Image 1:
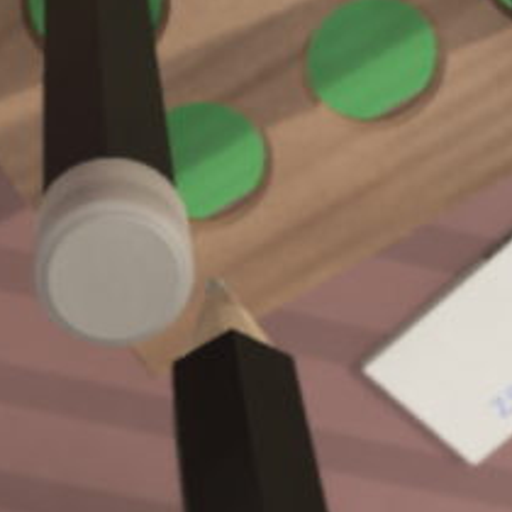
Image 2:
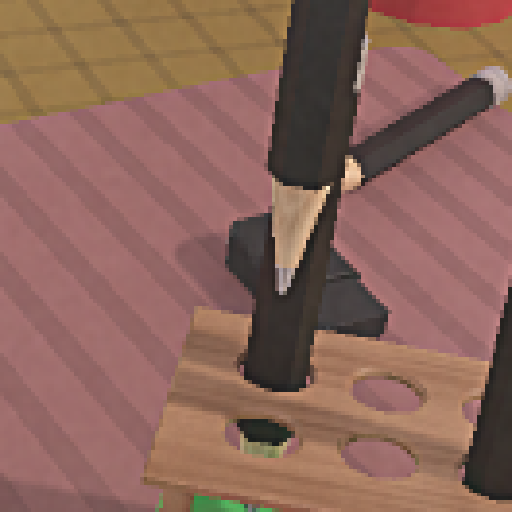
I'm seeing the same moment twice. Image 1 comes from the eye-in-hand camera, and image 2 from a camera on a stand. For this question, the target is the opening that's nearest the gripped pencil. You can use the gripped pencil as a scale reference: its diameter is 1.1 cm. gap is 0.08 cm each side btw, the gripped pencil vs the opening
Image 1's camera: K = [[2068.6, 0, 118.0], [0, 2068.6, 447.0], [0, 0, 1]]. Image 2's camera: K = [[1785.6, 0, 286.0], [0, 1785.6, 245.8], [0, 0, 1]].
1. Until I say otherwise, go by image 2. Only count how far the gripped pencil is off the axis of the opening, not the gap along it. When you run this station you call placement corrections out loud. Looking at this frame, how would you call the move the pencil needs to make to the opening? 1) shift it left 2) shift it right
2
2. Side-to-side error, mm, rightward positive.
-0.8 mm
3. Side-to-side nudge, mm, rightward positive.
0.8 mm
